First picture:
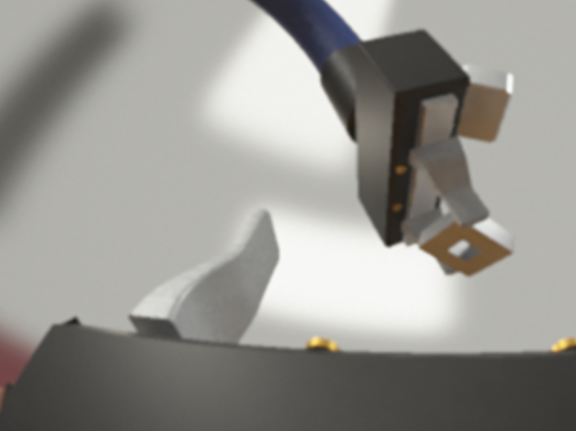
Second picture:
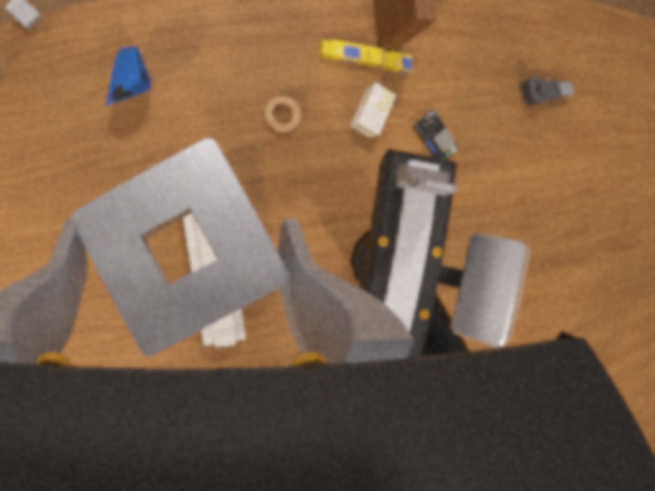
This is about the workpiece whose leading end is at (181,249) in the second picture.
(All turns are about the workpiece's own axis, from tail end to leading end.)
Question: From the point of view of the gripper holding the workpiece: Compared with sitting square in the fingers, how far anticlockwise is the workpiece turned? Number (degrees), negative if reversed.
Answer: 28
